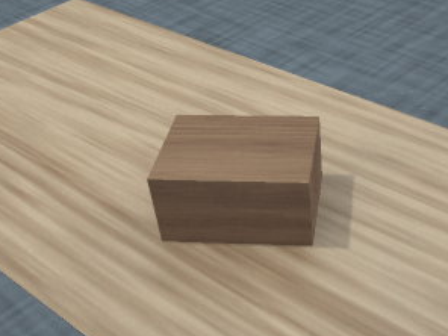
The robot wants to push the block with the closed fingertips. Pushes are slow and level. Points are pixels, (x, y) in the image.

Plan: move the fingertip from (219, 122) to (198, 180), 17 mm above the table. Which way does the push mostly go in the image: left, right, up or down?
down

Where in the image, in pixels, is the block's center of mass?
(241, 177)

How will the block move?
It slides, and turns counterclockwise by about 40° (seen from above).
